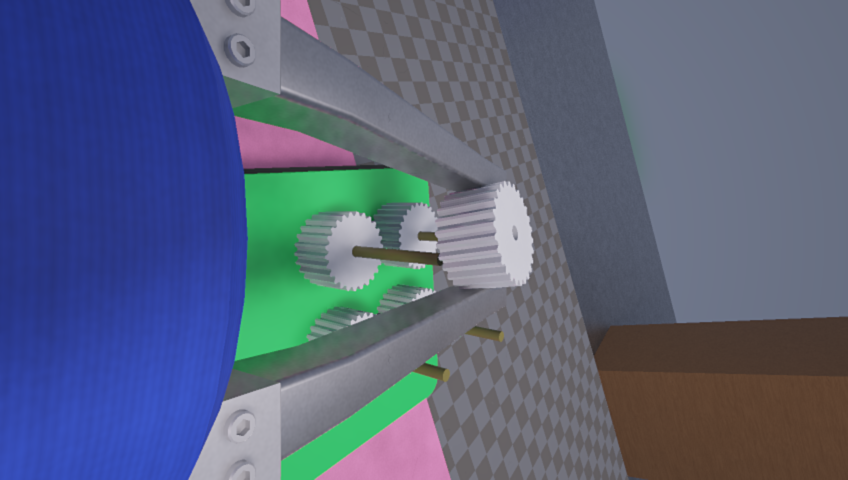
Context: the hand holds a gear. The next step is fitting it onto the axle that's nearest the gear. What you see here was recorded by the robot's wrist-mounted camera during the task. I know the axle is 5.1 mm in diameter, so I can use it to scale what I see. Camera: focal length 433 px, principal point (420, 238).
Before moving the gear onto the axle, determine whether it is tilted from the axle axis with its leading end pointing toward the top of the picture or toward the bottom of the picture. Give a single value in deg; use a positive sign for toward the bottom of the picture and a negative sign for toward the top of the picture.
+10.8
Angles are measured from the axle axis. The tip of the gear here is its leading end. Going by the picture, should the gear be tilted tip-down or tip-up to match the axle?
tip-up
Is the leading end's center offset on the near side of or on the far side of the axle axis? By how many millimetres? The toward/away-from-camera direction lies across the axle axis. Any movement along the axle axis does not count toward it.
2.9 mm to the near side
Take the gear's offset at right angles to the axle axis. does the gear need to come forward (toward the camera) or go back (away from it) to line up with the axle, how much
back, 2.9 mm
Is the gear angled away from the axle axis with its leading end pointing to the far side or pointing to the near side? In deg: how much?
4.3° to the near side
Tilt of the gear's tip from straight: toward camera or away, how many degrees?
Toward, 4.3°
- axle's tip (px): (440, 259)
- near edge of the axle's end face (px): (436, 259)
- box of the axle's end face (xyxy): [436, 253, 444, 266]
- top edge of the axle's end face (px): (441, 253)
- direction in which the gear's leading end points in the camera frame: [-0.83, 0.13, 0.54]
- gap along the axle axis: 10.2 mm
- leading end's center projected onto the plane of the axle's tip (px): (437, 239)
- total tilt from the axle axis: 11.6°
